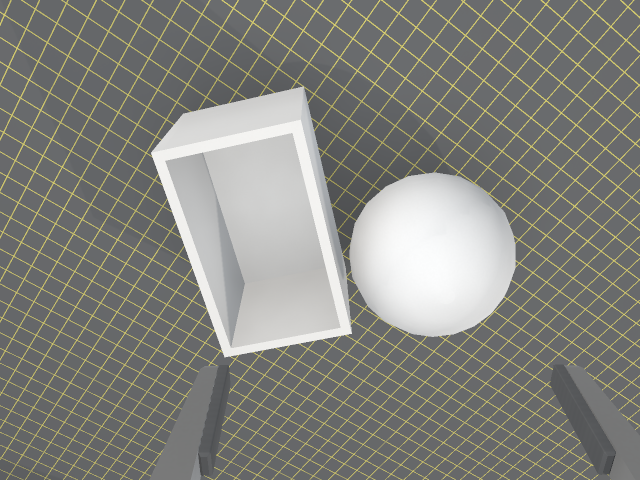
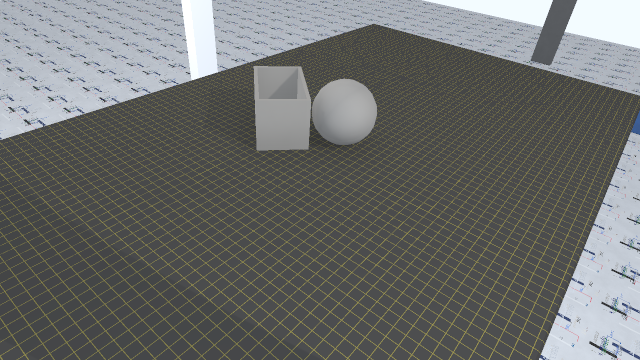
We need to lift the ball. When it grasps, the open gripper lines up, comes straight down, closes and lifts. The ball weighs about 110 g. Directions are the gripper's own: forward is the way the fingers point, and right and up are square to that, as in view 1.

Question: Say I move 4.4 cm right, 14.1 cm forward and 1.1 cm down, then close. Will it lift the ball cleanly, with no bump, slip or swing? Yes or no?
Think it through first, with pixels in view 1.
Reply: Open fingertips: (377, 182) and (530, 182)
Their height above the table: 2.6 cm
Way in: clear.
The fingers overlap it by 3.2 cm from their tips.
They only catch its edge, so the first finger pushes it aside.
Answer: No

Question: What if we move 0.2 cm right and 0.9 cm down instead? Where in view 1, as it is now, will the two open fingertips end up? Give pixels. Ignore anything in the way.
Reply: (241, 408) and (552, 407)

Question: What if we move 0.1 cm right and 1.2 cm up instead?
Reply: (233, 327) and (567, 326)

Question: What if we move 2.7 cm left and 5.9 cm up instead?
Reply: (38, 82) and (447, 83)

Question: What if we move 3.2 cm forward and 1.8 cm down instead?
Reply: (250, 350) and (496, 349)

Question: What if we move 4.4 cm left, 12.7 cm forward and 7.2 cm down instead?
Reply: (180, 321) and (326, 321)

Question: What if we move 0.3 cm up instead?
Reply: (229, 360) and (553, 360)

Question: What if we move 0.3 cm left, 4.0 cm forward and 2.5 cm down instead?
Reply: (245, 354) and (476, 354)
